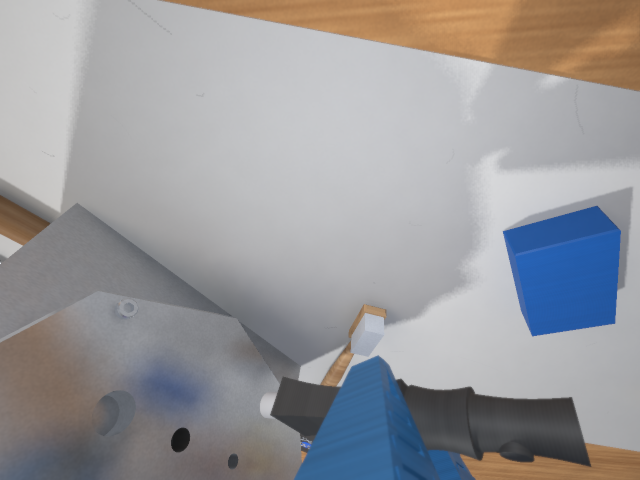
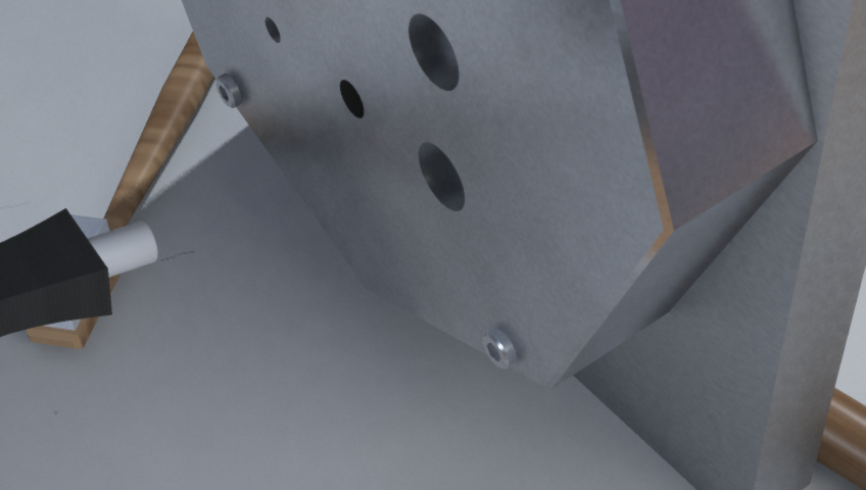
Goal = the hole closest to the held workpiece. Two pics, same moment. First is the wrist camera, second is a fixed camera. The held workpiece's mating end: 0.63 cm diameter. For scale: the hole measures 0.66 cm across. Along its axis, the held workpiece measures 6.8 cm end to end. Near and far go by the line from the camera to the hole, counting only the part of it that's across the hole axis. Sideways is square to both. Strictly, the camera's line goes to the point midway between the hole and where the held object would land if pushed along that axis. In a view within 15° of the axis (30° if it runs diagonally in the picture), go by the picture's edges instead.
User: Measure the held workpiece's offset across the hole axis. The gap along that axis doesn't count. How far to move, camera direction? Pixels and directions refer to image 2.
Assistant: 1.5 mm toward the camera.
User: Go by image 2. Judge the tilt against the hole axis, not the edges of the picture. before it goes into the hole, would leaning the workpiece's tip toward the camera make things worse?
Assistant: no
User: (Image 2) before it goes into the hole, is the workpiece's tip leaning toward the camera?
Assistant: no
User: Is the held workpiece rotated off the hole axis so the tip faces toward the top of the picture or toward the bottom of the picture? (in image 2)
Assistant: down
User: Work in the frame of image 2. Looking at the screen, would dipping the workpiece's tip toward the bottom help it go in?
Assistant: No
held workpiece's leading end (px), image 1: x=267, y=404
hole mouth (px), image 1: x=180, y=439
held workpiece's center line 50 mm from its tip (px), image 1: x=459, y=420
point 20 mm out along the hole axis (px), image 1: x=223, y=433
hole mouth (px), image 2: x=351, y=99
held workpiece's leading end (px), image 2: x=149, y=241
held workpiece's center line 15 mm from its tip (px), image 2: x=50, y=273
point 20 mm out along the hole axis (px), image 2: x=242, y=155
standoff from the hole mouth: 38.2 mm
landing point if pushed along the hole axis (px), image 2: x=363, y=128
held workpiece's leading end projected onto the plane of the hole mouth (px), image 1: x=181, y=421
